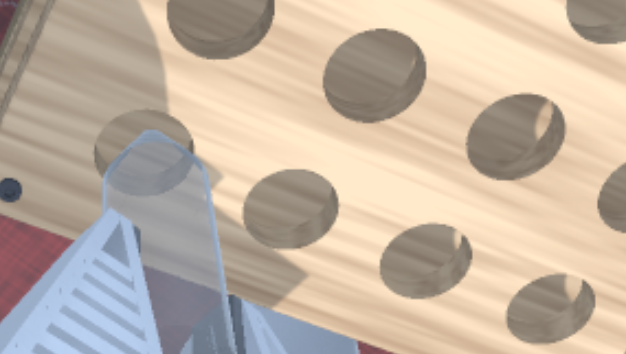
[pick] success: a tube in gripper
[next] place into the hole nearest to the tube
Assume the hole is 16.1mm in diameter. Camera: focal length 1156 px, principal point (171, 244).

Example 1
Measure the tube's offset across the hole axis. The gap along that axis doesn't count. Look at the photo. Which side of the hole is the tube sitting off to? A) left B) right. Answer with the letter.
B
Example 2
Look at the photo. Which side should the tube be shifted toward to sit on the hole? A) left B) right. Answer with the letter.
A
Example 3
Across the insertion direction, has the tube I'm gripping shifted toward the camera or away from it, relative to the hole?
It has shifted toward the camera.
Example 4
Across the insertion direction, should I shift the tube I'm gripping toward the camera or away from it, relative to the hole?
I should shift it away from the camera.
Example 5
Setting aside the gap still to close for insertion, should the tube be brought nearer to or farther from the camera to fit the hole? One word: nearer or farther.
farther
